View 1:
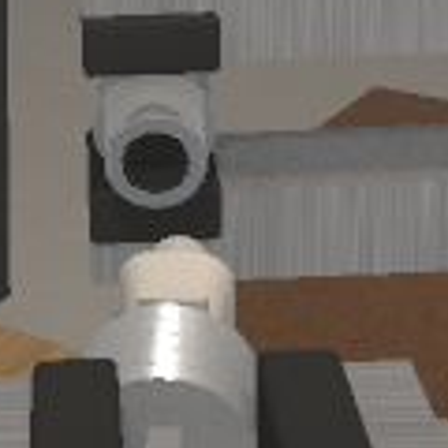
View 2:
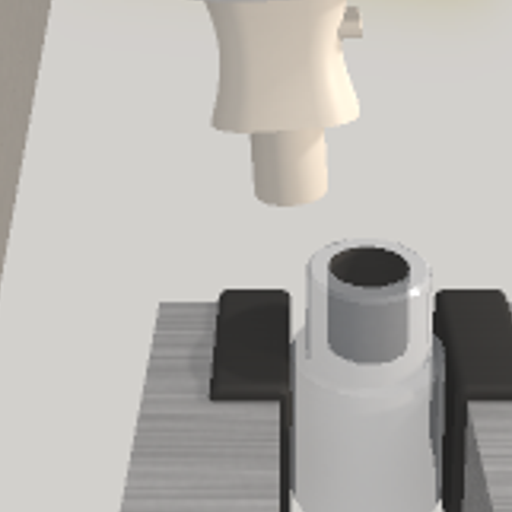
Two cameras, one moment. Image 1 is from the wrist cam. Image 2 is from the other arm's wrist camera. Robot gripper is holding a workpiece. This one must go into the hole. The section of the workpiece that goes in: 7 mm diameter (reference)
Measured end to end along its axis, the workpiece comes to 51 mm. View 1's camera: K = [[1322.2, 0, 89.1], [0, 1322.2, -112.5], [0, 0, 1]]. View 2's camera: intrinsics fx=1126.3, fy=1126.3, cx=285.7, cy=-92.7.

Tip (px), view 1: (180, 261)
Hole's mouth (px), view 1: (155, 163)
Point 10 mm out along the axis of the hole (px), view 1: (157, 205)
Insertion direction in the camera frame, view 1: [0.03, -0.27, 0.96]
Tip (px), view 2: (291, 192)
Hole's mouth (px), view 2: (368, 266)
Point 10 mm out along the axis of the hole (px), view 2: (370, 171)
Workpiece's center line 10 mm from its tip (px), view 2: (284, 90)
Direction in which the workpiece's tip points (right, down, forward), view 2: [0.07, 0.99, 0.11]
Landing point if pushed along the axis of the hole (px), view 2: (291, 279)
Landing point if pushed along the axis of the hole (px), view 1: (177, 220)
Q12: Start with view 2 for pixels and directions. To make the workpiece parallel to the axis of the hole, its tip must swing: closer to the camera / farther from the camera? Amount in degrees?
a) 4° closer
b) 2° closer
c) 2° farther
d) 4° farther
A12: d
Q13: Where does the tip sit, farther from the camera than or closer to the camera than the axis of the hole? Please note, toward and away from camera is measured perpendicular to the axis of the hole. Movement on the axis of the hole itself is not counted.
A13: Closer
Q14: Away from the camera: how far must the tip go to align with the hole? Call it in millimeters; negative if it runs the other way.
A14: 2.8
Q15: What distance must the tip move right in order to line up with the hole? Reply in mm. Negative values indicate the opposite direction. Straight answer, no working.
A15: 7.5
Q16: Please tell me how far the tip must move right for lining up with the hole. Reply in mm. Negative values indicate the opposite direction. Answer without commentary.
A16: 7.5
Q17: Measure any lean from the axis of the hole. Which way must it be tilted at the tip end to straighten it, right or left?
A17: left
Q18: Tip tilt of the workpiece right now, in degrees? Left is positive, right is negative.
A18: -4°
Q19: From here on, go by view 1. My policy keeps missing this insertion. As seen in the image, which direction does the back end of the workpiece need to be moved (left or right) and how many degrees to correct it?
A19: Right, 5 degrees
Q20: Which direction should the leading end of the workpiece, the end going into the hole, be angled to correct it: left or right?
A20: left
